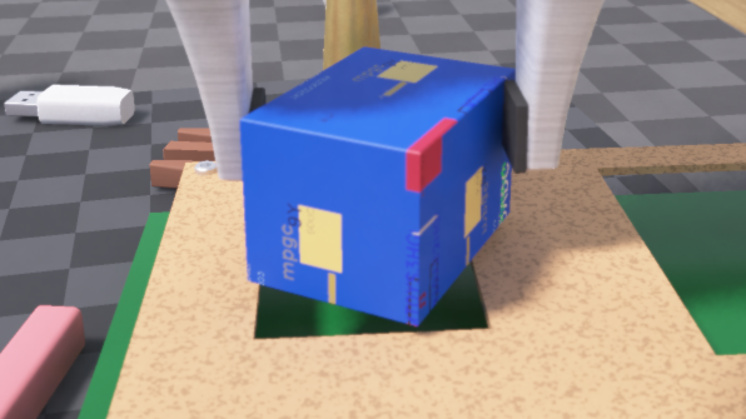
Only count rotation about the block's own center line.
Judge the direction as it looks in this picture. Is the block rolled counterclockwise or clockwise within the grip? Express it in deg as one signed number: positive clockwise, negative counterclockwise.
+29.4

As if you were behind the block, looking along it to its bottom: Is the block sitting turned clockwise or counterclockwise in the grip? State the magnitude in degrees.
clockwise, 29.4°
